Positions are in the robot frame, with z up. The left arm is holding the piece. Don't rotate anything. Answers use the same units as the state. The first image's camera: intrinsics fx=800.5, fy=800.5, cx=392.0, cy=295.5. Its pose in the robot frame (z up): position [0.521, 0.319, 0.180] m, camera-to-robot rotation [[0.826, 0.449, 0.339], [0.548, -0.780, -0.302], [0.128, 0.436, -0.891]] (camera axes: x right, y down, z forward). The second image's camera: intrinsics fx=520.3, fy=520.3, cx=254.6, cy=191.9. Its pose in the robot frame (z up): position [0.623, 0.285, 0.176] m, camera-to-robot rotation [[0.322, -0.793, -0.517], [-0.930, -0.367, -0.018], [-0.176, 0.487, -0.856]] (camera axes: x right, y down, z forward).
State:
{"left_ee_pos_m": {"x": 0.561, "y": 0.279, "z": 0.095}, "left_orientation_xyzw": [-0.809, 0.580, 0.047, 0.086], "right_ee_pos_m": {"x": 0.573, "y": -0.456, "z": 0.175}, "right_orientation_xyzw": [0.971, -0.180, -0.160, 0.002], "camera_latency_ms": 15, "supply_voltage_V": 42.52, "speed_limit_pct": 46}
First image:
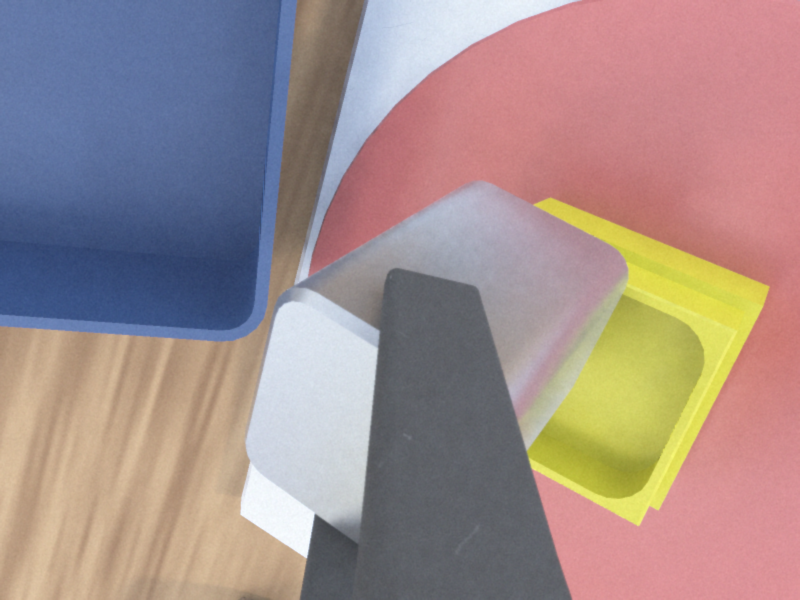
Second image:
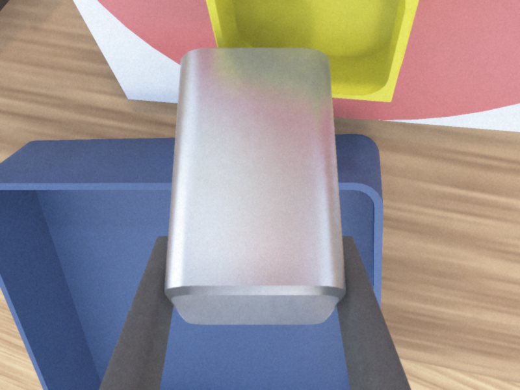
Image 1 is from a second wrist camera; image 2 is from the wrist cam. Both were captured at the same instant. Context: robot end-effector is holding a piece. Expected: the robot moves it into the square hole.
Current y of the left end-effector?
0.279
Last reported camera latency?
15 ms
